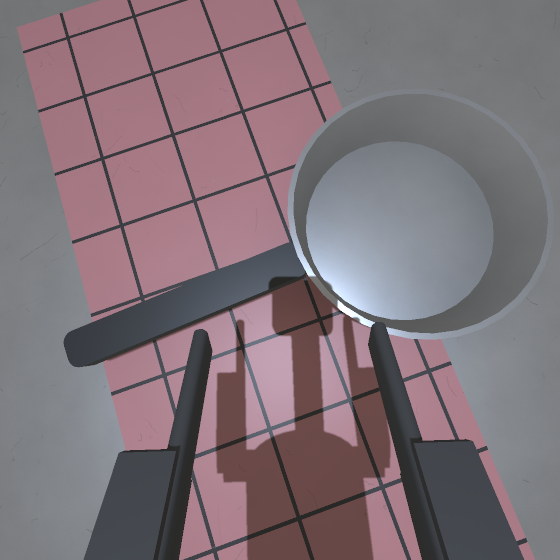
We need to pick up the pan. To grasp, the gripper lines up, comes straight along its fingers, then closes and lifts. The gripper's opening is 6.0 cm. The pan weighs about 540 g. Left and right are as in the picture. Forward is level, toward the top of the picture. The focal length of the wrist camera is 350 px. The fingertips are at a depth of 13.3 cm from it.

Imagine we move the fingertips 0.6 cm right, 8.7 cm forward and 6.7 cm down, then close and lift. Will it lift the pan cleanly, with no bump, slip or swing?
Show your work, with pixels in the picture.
Open fingertips: (249, 194) and (348, 189)
Their height above the table: 4.1 cm
Way in: clear.
The fingers overlap it by 1.2 cm from their tips.
Width at the pads: 0.5 cm
Once gripped, the pads press on it about 15° from head-on.
Weight: about 540 g
Center of mass: (388, 228)
That's more twist than the pads can resist.
Answer: No

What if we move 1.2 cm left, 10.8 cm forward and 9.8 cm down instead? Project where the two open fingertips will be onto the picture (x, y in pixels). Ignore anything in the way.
(229, 184) and (314, 180)

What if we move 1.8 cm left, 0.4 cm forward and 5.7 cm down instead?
(201, 331) and (312, 326)

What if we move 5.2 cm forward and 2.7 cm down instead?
(226, 229) and (351, 224)

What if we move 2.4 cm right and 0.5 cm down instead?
(275, 339) and (429, 333)

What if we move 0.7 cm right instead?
(230, 339) and (388, 333)

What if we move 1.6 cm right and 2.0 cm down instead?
(257, 339) and (395, 333)

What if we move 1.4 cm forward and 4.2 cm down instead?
(230, 311) and (349, 306)
